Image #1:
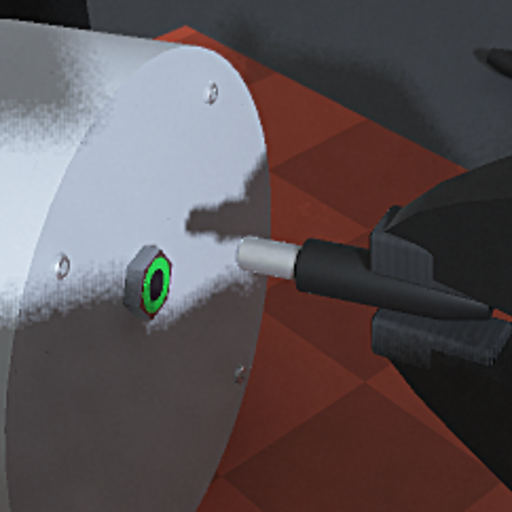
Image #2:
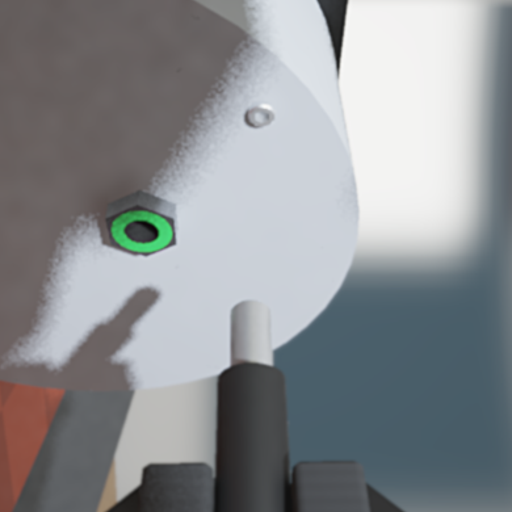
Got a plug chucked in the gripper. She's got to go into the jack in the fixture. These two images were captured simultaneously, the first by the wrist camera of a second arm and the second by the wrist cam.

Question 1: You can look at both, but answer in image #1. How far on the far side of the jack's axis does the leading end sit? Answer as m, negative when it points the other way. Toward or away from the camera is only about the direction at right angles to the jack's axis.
-0.018
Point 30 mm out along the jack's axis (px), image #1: (314, 318)
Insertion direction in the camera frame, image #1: [-0.93, -0.20, 0.30]
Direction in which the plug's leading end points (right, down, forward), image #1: [-0.93, -0.20, 0.30]
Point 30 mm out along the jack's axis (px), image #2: (118, 396)
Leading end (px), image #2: (250, 307)
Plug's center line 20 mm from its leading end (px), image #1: (359, 275)
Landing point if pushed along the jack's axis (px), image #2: (248, 197)
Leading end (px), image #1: (240, 251)
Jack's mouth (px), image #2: (141, 232)
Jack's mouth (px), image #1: (156, 285)
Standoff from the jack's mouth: 0.021 m
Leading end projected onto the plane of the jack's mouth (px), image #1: (121, 228)
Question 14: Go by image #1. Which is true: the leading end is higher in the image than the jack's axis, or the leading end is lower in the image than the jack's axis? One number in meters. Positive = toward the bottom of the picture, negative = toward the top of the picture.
-0.008
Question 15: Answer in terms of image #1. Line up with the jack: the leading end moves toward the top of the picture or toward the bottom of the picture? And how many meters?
Down, 0.008 m
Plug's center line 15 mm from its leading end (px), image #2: (251, 410)
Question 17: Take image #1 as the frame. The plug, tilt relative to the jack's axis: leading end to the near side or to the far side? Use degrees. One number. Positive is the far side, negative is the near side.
0
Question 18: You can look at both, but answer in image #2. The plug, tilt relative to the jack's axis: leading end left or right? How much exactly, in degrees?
0°
